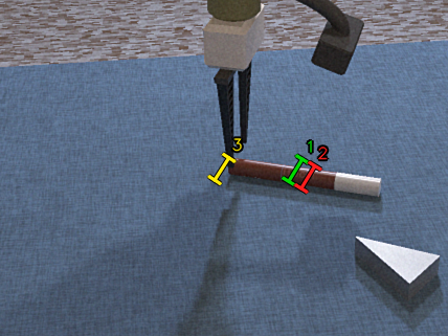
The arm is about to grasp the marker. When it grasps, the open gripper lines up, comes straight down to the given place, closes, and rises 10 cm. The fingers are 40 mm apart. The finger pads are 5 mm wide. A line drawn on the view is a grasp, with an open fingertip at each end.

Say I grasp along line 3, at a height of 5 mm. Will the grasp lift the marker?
No
